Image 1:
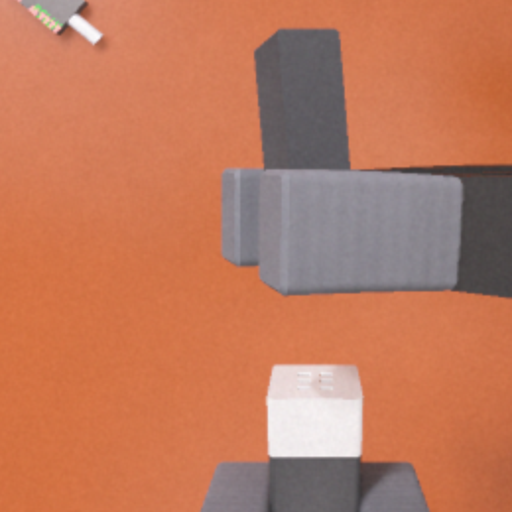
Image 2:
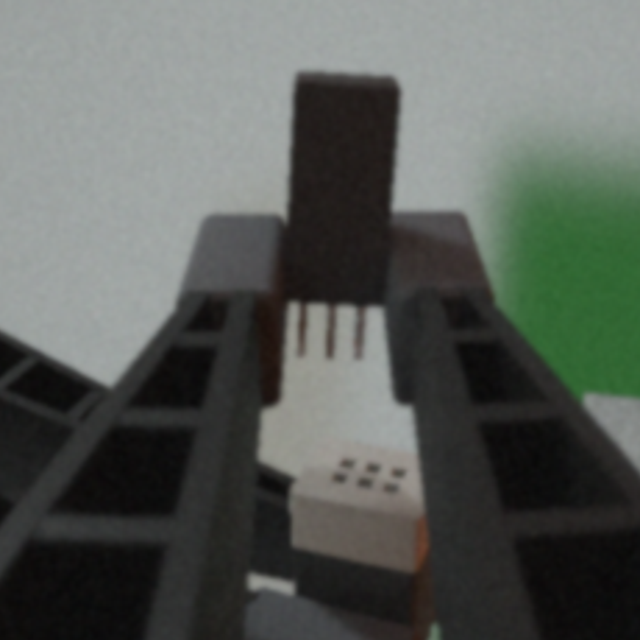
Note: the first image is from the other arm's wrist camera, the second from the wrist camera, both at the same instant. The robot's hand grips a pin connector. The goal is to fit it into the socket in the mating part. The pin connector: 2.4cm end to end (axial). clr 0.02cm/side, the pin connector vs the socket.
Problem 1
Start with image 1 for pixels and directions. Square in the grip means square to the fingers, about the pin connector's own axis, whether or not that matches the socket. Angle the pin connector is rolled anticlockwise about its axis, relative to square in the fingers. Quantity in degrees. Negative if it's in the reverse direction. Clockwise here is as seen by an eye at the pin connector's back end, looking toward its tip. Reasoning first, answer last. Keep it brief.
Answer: Across its tip, its midline runs from (298, 276) to (329, 273)
Square in the fingers, that would run from (298, 276) to (329, 273)
So it's rolled about 0°
=> 0

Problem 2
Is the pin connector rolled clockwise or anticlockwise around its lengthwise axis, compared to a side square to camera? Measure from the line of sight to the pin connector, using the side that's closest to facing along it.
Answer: anticlockwise

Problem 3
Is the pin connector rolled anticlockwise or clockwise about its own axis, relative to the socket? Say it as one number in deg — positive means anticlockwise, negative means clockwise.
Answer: 20

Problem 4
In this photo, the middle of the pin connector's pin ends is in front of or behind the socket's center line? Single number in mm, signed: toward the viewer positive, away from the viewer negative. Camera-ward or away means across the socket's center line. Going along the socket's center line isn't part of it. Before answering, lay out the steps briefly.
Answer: Image 1: tip at (313, 274), socket at (315, 380)
Image 2: tip at (329, 351), socket at (369, 475)
Let g be the gap along the axis, d the offset away from image 1's camera, and s the offset to the right in image 1
s ≈ -0.1 mm
In image 1 it looks 10.8 mm out along the axis: 0.95 g + 0.3 d = 10.8
In image 2 it looks -3.9 mm across the axis (right is positive): 0.96 d - 0.28 s = -3.9
Solving: g = 12.7 mm, d = -4.1 mm
=> 4.1

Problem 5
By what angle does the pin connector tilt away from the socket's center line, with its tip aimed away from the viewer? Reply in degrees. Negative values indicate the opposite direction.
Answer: -2
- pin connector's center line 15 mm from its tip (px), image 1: (301, 128)
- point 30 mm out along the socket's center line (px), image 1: (315, 108)
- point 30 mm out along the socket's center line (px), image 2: (376, 170)
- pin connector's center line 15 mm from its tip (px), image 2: (339, 189)
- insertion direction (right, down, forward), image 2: [-0.01, 0.94, 0.35]
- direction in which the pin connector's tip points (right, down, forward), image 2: [-0.06, 0.95, 0.29]
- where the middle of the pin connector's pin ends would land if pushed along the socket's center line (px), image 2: (329, 466)
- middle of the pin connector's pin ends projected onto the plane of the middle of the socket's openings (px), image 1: (313, 392)

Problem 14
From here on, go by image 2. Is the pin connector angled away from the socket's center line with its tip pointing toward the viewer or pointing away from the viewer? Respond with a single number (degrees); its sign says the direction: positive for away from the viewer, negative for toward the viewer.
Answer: -4
